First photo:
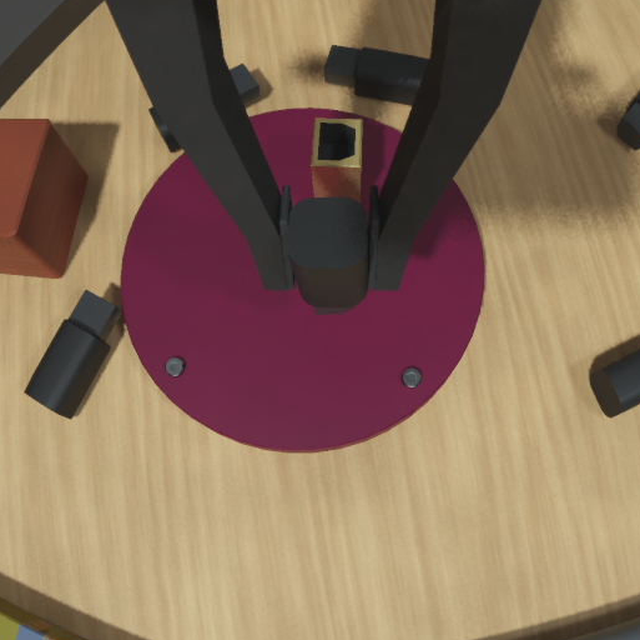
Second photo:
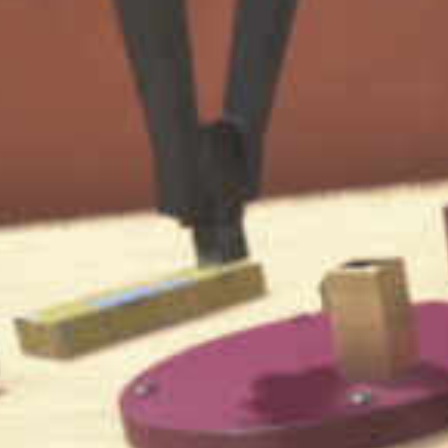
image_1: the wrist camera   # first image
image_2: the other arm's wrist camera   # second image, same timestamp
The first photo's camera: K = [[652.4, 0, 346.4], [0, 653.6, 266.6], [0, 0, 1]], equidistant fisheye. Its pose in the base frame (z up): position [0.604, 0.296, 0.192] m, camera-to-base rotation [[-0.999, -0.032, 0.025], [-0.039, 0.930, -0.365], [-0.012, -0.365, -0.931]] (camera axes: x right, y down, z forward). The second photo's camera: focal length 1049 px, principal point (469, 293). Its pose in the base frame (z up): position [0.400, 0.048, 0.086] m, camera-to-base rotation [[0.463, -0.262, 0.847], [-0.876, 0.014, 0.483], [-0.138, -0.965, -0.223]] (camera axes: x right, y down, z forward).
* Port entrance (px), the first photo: (337, 141)
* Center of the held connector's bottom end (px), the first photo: (335, 291)
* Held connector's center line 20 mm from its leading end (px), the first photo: (331, 263)
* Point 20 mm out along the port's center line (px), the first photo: (335, 99)
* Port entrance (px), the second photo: (363, 263)
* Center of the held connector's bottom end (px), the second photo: (221, 263)
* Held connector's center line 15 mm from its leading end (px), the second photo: (210, 208)
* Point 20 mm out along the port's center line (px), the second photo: (350, 185)
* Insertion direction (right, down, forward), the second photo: [0.14, 0.97, 0.22]
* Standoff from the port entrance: 1.8 mm
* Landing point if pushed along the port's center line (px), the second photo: (223, 270)
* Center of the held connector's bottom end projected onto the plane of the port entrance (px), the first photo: (336, 293)
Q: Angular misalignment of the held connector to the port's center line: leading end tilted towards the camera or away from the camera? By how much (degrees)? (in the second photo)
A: 2° towards
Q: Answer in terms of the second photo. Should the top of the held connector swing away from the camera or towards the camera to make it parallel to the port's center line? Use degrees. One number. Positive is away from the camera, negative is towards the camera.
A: -2
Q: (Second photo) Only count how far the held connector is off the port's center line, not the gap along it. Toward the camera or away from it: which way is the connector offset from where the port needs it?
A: Away
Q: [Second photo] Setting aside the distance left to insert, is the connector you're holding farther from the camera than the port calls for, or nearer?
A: Farther
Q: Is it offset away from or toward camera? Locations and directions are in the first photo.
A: Toward
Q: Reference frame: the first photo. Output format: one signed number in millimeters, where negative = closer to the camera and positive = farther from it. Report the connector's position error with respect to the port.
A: -44.6
